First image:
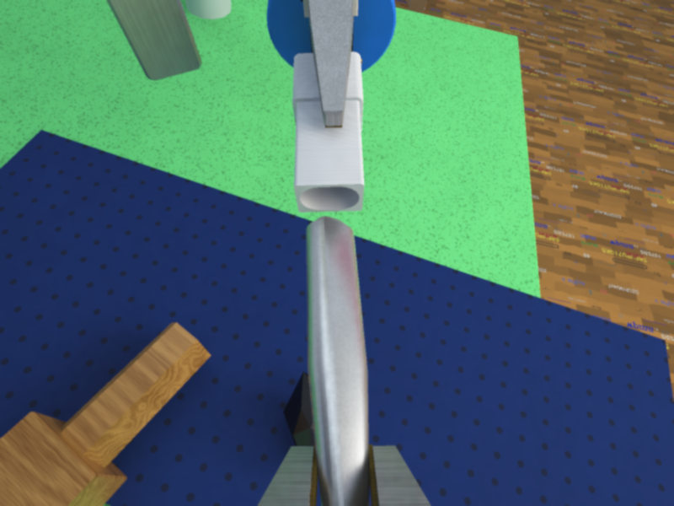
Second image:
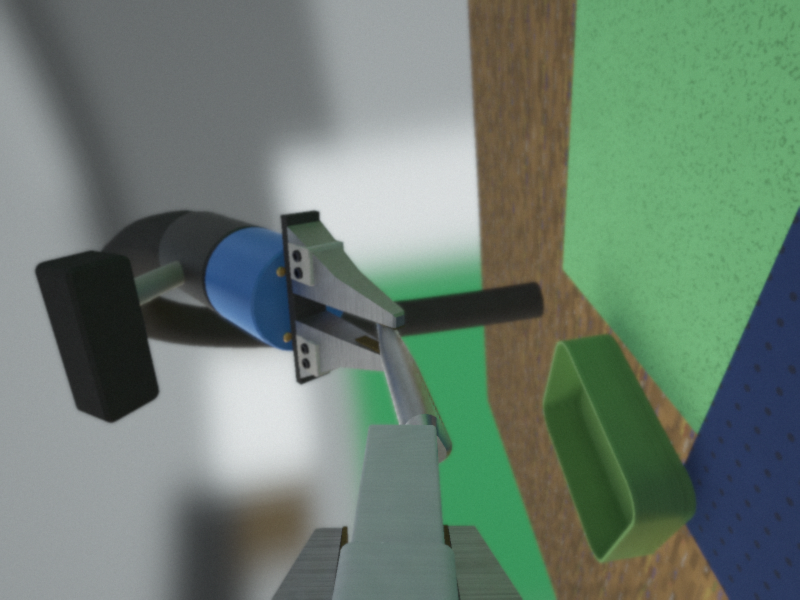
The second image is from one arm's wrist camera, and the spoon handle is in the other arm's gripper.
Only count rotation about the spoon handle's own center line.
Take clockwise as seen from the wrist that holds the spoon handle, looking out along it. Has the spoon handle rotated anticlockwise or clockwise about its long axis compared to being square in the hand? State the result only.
clockwise
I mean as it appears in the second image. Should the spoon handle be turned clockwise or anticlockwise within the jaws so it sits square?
clockwise
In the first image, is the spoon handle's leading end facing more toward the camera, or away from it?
away
